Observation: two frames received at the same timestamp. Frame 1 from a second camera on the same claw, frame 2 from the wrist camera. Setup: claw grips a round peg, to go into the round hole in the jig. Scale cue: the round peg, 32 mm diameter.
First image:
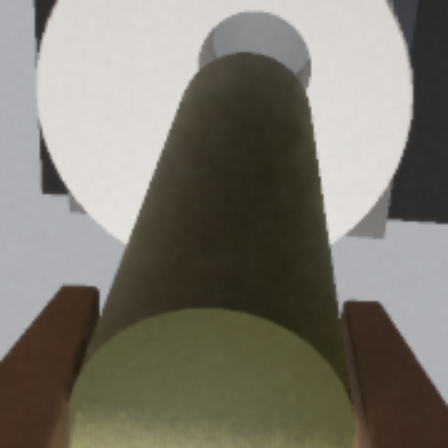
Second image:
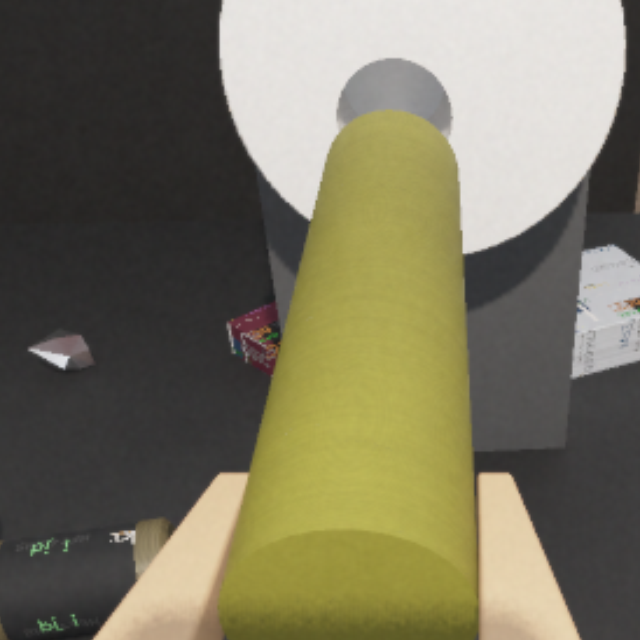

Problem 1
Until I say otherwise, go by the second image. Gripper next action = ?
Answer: Tilt the round peg's rear end 2.5 degrees right and 2.4 degrees toward the camera, pivoting on its leading end. Move the round peg 0.9 mm right and 0.5 mm away from the camera. Then slide it straight in.
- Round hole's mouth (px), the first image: (254,68)
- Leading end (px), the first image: (244,119)
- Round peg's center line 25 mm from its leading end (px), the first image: (241,149)
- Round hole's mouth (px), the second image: (394,119)
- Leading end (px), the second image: (392,177)
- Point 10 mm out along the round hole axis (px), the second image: (395,131)
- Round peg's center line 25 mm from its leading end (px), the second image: (387,224)
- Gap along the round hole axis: 45.4 mm
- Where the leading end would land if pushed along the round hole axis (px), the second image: (391,117)
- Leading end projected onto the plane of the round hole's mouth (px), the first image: (257,71)
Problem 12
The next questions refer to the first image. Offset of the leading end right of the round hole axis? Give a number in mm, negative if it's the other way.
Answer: +0.9
